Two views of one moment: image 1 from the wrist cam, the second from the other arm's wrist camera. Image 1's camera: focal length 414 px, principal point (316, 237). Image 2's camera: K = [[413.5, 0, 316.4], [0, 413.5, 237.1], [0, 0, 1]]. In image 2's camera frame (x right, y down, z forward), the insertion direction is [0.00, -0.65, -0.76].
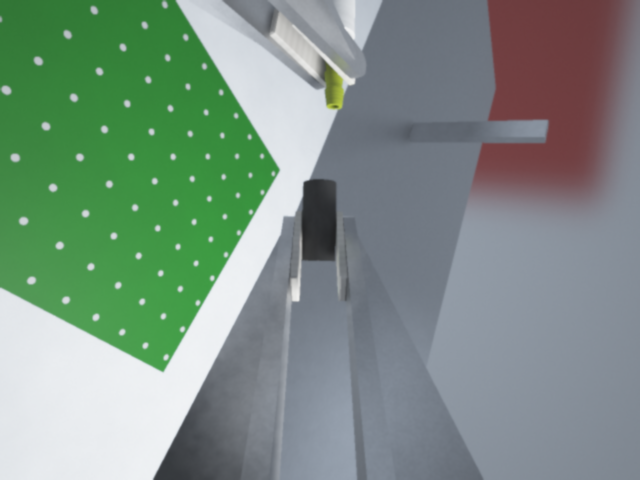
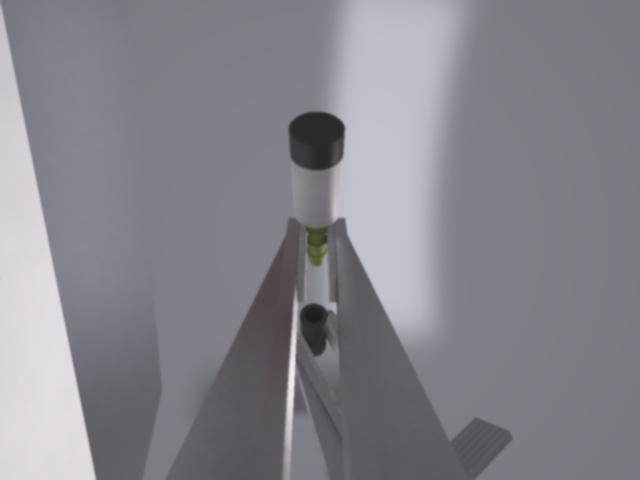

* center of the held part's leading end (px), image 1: (319, 182)
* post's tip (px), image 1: (334, 106)
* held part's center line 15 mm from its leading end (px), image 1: (319, 224)
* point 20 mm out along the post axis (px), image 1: (333, 160)
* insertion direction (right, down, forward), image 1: [0.01, -1.00, 0.07]
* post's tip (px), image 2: (316, 260)
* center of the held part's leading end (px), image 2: (313, 315)
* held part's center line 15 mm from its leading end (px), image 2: (313, 332)
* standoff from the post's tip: 29 mm
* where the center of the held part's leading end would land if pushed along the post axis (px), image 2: (313, 274)
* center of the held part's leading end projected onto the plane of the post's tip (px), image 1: (320, 101)
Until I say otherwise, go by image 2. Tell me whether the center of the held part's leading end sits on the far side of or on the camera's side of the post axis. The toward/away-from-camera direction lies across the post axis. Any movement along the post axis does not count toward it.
camera's side
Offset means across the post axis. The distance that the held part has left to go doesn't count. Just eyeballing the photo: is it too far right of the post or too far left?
It's too far left.
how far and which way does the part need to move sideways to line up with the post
1 mm right
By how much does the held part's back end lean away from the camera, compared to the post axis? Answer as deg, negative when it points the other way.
0
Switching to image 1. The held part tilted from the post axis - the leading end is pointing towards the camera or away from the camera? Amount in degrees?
0 degrees
